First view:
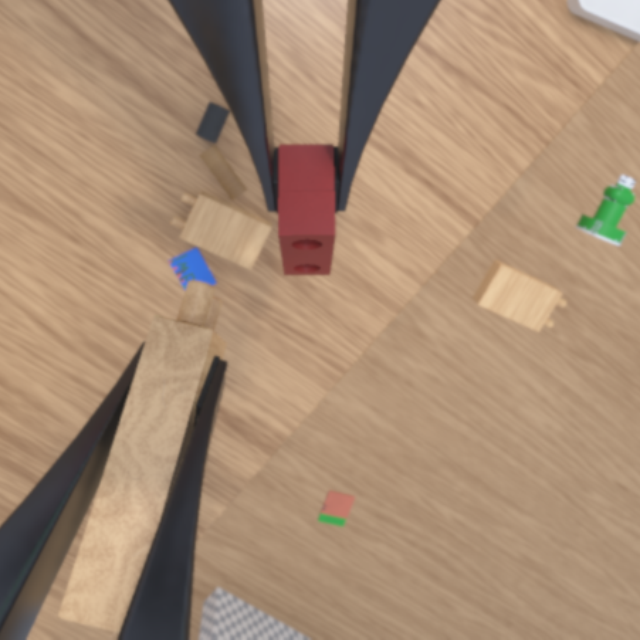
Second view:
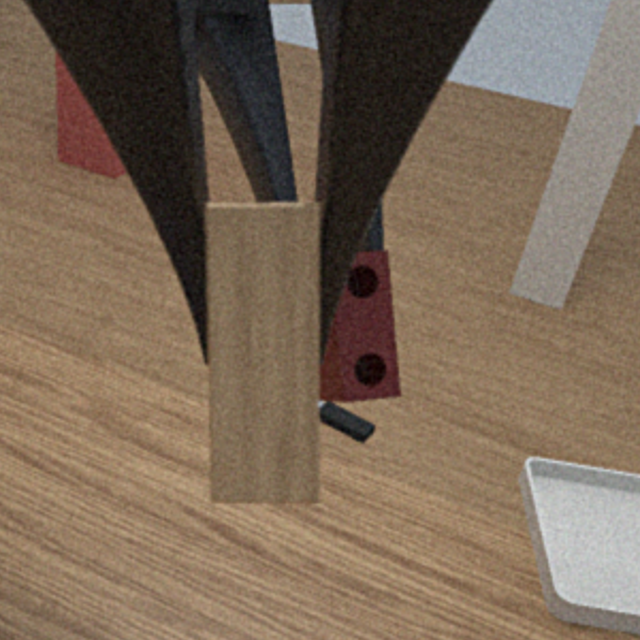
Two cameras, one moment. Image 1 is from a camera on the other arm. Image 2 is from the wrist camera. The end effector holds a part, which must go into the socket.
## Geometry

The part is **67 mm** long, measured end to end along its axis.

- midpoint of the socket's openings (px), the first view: (307, 257)
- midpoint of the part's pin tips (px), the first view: (207, 290)
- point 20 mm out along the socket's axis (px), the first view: (307, 335)
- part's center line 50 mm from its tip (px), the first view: (144, 505)
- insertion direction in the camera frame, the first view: [-0.01, -0.93, 0.37]
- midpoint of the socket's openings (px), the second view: (366, 326)
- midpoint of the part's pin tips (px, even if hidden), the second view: (263, 337)
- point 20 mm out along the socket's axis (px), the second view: (402, 319)
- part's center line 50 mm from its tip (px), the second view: (263, 349)
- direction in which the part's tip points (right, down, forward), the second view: [0.02, -0.08, 1.00]
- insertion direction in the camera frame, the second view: [-0.20, 0.00, 0.98]
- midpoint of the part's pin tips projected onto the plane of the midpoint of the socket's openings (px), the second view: (254, 339)
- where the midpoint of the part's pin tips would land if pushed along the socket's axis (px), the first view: (209, 259)
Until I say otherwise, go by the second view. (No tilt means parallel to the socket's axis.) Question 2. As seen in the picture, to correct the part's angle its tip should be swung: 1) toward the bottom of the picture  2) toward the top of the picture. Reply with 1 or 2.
1
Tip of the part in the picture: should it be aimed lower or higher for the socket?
lower
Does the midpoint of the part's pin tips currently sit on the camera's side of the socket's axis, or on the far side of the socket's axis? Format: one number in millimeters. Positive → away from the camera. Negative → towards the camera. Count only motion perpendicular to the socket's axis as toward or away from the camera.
-25.3
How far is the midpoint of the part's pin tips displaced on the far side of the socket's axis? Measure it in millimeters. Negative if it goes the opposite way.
-25.3
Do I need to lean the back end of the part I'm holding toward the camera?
No.
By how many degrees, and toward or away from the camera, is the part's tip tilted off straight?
14 degrees, away from the camera.
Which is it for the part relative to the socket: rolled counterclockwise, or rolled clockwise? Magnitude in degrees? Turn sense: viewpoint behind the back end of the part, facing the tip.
clockwise, 4°
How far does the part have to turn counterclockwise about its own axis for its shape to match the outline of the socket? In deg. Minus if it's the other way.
4
